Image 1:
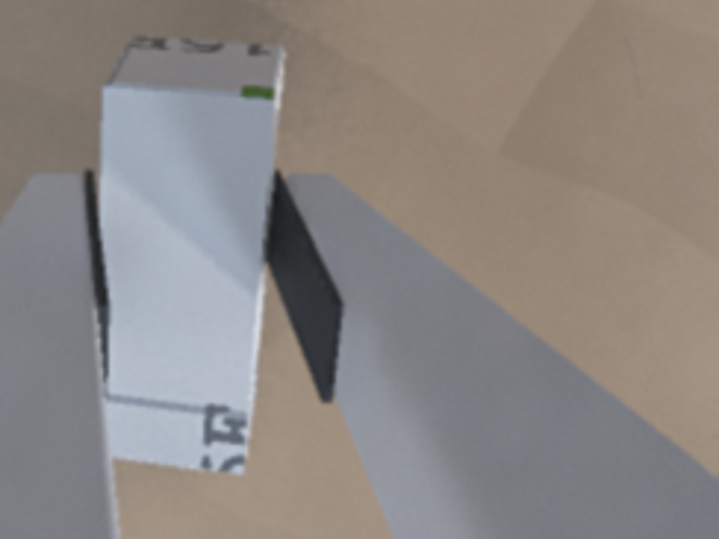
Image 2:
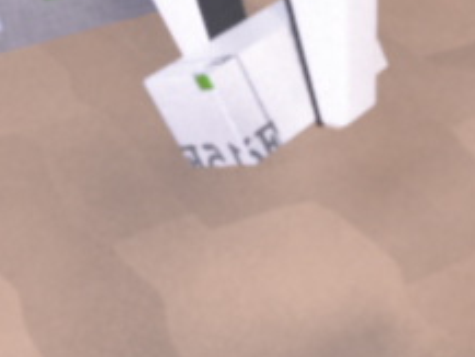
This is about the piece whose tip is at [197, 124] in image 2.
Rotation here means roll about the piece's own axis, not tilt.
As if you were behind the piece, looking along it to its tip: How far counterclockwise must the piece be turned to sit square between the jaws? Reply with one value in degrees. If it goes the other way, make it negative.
14

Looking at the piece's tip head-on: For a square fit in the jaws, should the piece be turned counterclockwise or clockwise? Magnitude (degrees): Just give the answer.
14° clockwise
